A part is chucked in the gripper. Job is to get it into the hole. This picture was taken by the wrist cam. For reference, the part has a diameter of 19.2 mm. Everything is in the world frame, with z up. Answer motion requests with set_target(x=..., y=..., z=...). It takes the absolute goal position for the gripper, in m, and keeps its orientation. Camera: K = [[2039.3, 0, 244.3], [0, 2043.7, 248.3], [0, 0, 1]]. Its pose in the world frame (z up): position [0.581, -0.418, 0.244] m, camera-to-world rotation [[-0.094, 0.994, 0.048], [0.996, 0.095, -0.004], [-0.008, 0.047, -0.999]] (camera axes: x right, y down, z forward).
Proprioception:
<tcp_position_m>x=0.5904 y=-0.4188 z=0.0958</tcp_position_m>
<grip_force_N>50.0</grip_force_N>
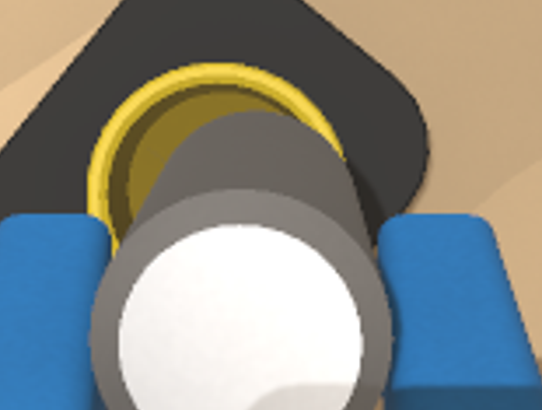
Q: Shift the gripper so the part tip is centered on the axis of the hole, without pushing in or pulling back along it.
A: set_target(x=0.5895, y=-0.4227, z=0.0958)
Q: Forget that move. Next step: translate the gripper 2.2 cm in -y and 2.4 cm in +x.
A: set_target(x=0.6144, y=-0.4408, z=0.0958)
